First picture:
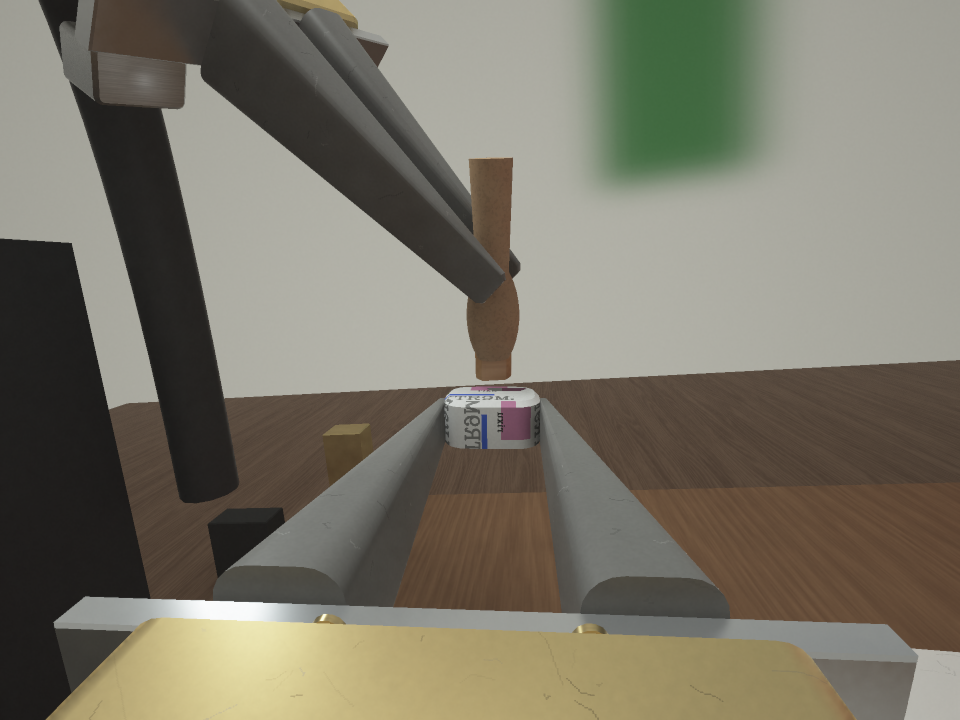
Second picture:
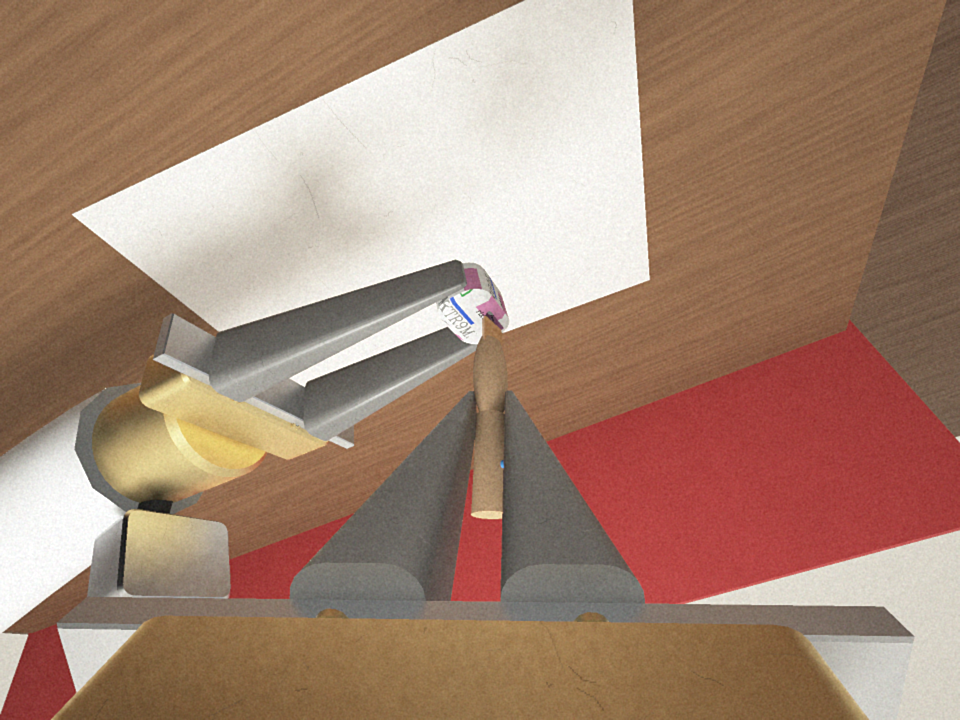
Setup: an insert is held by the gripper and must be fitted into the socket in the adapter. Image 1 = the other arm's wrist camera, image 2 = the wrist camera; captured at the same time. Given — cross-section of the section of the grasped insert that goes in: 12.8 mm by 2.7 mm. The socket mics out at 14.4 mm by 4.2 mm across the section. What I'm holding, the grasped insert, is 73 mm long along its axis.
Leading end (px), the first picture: (493, 378)
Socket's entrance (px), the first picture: (506, 389)
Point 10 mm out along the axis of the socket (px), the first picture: (506, 362)
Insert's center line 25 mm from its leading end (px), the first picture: (492, 312)
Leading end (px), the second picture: (490, 323)
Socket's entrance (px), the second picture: (492, 322)
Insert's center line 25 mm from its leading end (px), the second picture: (490, 381)
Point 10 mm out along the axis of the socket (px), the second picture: (498, 341)
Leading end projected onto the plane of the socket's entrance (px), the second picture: (488, 316)
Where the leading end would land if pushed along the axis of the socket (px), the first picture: (494, 389)
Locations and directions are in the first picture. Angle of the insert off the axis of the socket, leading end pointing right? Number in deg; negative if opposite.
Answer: 0
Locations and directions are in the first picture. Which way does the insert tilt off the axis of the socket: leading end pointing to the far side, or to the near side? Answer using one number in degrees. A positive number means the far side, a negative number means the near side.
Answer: +13
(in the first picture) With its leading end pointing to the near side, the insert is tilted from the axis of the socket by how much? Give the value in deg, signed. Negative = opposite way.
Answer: -13
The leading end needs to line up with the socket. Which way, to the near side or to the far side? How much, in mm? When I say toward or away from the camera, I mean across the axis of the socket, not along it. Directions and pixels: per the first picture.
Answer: 0.3 mm to the near side
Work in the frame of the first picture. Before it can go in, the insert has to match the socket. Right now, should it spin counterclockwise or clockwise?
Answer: clockwise
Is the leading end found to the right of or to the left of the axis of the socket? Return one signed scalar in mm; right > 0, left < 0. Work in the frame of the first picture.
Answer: -4.5
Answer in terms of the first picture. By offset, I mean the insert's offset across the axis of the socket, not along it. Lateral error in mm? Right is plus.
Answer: -4.5 mm
